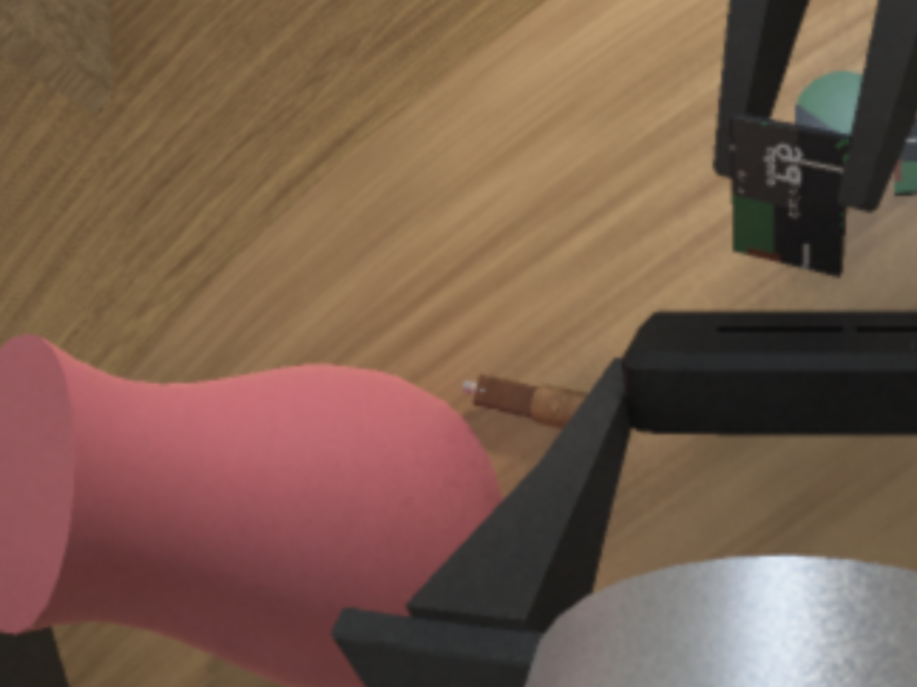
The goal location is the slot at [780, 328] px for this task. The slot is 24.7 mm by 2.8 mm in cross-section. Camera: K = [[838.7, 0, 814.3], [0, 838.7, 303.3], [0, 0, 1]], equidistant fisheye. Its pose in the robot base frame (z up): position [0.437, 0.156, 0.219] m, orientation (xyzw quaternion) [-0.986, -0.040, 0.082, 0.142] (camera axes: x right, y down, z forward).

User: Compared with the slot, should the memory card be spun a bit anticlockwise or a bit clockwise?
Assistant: anticlockwise
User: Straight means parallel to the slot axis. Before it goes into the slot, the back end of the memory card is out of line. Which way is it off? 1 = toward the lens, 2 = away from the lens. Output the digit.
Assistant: 1
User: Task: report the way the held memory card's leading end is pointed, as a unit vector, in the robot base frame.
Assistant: [-0.10, -0.58, -0.81]
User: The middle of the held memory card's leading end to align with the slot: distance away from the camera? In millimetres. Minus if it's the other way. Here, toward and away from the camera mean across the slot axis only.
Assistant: -17
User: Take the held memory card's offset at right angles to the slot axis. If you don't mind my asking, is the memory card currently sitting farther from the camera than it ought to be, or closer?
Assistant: farther
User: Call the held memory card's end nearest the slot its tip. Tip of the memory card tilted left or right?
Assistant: Left
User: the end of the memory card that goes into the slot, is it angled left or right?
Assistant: left
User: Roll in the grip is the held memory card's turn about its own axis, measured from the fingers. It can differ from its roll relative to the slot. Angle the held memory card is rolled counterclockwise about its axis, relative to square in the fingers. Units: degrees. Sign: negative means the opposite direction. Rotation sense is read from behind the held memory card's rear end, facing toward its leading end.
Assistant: +11.0
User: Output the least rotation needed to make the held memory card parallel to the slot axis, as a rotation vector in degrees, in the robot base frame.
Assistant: [-16, -4, 5]
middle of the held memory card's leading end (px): [787, 262]
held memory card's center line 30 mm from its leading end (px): [789, 134]
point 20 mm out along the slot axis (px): [777, 229]
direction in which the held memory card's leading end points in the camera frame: [-0.03, 0.78, 0.62]
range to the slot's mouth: 16.3 cm
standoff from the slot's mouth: 8 mm
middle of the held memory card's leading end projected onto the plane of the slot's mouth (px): [787, 297]
